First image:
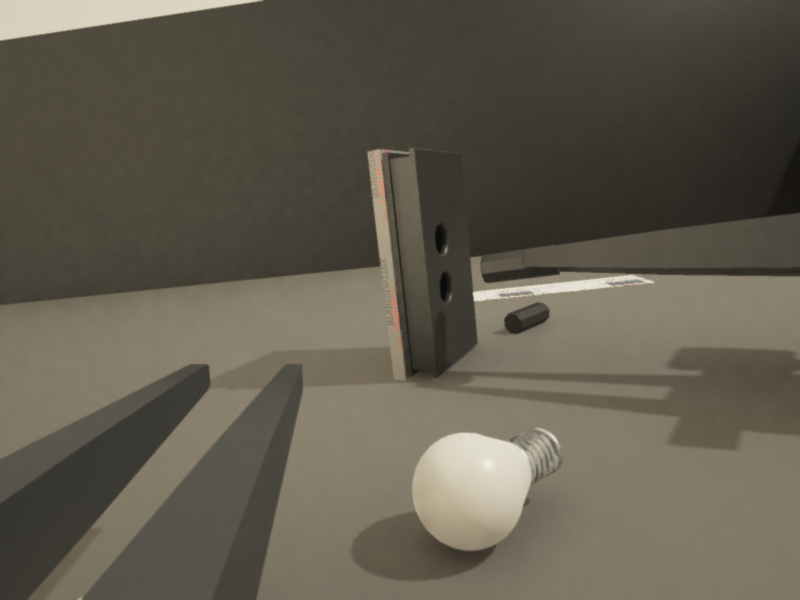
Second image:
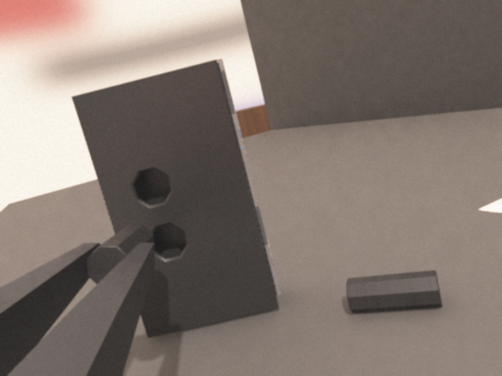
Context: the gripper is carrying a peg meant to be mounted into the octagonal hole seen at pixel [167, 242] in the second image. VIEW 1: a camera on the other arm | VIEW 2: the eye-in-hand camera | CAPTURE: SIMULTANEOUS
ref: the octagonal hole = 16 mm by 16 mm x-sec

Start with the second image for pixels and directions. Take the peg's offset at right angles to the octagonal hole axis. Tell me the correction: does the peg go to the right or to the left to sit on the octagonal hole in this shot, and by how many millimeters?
To the right, 8 millimeters
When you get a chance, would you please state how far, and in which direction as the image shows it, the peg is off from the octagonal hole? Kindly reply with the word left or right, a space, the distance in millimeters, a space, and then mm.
left 8 mm
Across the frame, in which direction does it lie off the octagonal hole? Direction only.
left
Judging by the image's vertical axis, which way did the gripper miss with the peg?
Up
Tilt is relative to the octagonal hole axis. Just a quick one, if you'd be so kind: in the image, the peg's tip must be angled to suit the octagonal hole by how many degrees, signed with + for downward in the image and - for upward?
-5°
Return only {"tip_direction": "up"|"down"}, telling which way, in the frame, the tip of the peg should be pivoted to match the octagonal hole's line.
{"tip_direction": "up"}
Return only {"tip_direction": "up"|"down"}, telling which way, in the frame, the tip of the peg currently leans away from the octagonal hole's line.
{"tip_direction": "down"}
